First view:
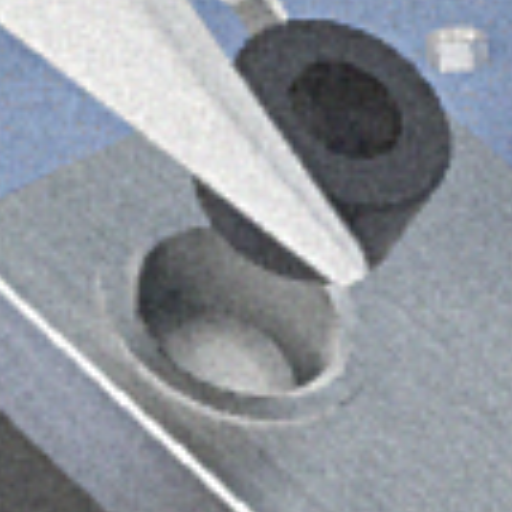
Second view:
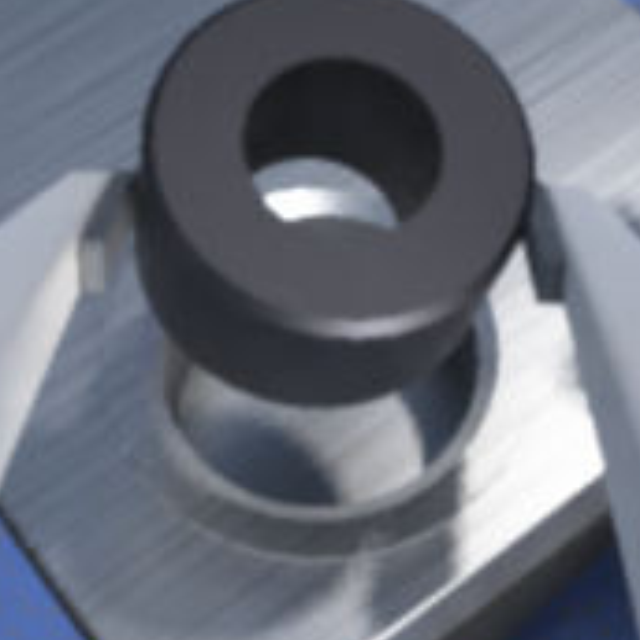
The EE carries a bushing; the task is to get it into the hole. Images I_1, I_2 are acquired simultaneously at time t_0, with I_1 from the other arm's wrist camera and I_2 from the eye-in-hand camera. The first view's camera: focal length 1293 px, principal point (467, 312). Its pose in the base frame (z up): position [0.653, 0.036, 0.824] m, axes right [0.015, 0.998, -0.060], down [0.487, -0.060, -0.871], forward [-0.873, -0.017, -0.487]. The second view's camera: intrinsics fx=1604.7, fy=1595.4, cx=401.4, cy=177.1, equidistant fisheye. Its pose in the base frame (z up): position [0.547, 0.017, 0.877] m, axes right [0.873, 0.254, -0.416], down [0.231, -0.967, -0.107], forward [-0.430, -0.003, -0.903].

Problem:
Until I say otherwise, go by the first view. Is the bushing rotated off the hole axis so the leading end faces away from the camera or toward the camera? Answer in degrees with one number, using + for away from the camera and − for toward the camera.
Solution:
9
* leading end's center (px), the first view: (300, 187)
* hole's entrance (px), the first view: (245, 299)
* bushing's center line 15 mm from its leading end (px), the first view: (336, 125)
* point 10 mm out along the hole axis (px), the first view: (266, 258)
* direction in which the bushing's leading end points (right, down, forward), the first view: [-0.43, 0.48, 0.76]
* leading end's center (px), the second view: (312, 239)
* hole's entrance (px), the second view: (318, 348)
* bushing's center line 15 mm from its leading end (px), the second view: (336, 165)
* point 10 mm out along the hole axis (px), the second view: (317, 308)
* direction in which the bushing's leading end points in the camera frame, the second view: [-0.18, 0.44, 0.88]
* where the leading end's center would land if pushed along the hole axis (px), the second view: (317, 351)
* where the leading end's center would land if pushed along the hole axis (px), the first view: (243, 298)
